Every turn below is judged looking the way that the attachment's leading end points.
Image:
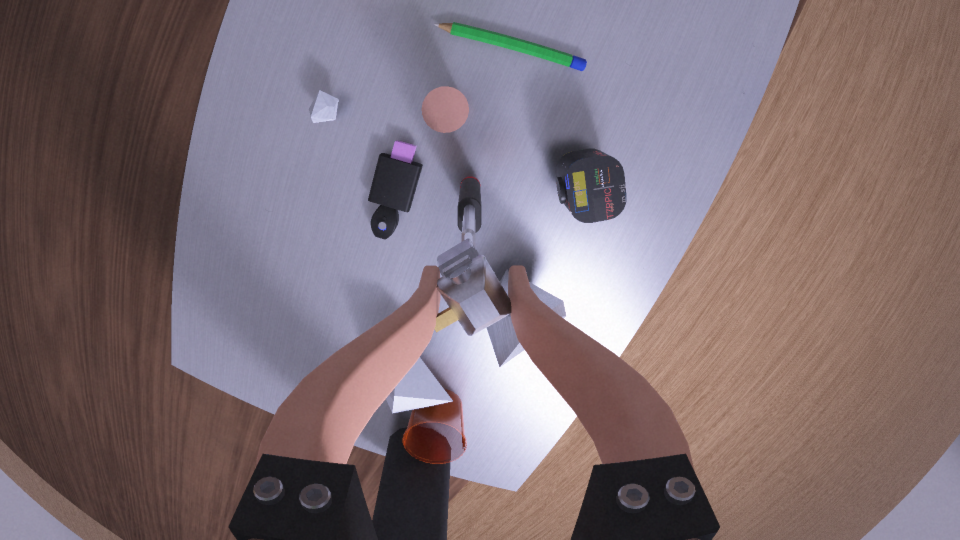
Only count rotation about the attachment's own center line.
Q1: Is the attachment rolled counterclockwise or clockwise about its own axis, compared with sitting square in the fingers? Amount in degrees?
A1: 30 deg counterclockwise
